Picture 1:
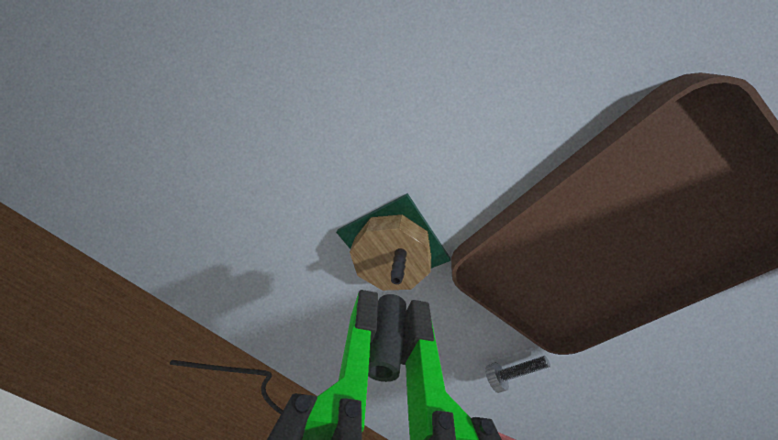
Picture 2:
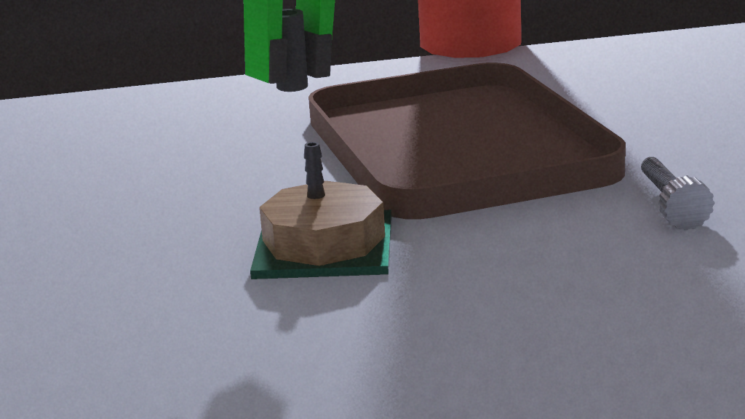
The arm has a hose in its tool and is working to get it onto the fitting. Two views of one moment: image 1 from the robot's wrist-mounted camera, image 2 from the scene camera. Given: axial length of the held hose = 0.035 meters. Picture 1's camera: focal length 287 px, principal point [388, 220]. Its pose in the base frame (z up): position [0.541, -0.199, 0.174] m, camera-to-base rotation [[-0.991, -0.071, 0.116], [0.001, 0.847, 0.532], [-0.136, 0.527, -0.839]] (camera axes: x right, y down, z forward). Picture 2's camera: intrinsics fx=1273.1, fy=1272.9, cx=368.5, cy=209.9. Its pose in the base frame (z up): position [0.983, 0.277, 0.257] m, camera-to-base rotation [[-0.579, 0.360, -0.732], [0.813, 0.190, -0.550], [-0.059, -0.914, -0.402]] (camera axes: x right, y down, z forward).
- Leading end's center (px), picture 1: [392, 303]
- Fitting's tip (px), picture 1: [396, 280]
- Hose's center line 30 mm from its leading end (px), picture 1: [383, 360]
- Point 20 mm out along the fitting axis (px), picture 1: [392, 306]
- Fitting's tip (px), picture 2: [311, 144]
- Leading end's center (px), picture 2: [292, 87]
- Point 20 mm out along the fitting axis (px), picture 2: [308, 103]
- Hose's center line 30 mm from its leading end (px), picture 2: [287, 23]
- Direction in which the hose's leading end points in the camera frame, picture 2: [0.05, 0.91, 0.40]
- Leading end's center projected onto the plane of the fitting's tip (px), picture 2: [297, 140]
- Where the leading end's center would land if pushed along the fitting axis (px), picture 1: [397, 268]

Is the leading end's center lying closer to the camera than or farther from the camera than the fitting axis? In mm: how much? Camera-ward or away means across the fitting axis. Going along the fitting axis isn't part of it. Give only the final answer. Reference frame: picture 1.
Closer, 9 mm

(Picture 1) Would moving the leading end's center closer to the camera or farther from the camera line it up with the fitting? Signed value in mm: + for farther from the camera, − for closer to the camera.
9

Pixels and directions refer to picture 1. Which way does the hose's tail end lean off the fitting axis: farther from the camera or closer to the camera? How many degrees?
Farther, 0.6°

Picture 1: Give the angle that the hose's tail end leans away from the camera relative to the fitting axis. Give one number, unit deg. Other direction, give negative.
0.6

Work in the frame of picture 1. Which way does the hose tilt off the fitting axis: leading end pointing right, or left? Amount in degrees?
Left, 0.4°

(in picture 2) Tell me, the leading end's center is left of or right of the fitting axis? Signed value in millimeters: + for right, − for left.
-7
